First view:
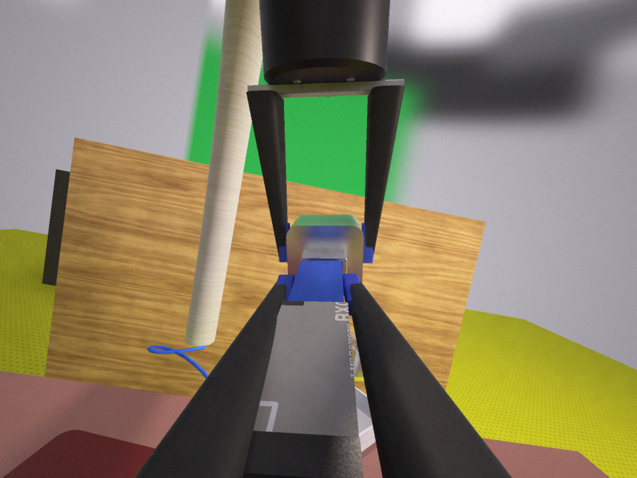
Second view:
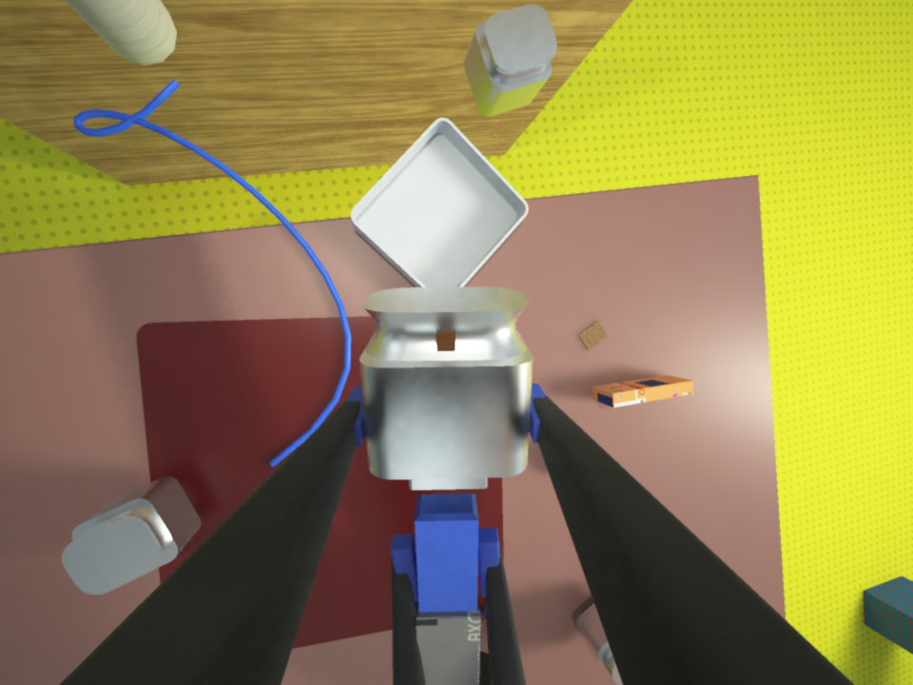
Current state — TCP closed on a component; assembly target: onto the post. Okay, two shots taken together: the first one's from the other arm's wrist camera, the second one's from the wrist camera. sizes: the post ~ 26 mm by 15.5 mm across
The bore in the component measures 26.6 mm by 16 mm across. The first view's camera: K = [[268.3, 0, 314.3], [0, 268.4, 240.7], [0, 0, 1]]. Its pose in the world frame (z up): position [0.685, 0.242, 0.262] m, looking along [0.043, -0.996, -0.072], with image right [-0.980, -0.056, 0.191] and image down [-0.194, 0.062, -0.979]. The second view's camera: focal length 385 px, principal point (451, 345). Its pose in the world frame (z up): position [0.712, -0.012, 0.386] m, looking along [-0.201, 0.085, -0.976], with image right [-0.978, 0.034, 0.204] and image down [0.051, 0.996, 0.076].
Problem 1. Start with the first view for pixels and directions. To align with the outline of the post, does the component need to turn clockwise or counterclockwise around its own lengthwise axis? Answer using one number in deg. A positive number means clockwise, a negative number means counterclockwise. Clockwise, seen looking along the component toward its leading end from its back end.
0
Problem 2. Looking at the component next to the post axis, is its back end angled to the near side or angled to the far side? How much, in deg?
0°
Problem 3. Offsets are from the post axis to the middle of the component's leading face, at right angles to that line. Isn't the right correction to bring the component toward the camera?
Yes
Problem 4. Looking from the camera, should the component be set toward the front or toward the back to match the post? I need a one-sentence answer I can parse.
It should be set toward the front.
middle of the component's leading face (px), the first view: (323, 272)
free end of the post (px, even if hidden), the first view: (321, 270)
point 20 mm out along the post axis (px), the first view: (322, 259)
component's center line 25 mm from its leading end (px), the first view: (325, 259)
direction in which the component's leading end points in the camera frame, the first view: [-0.07, 0.29, -0.95]
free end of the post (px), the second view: (446, 503)
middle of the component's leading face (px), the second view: (448, 473)
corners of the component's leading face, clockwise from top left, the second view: (412, 459), (482, 457), (487, 489), (408, 490)
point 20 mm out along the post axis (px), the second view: (445, 463)
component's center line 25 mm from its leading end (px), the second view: (447, 421)
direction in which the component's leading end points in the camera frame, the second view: [0.01, 0.95, 0.32]
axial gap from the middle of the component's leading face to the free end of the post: 10.9 mm
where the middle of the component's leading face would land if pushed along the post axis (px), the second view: (448, 494)
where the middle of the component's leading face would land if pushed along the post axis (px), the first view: (322, 278)
